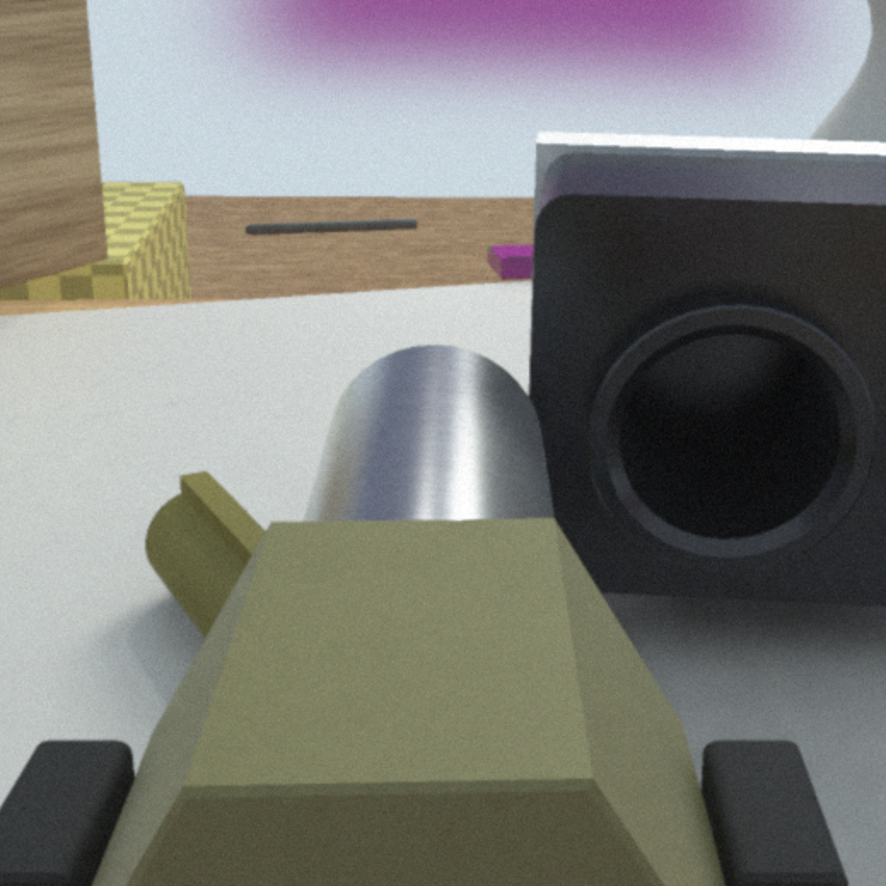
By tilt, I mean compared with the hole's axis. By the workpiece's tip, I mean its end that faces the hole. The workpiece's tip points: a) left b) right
a
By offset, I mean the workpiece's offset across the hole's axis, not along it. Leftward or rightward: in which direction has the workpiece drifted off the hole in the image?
Leftward
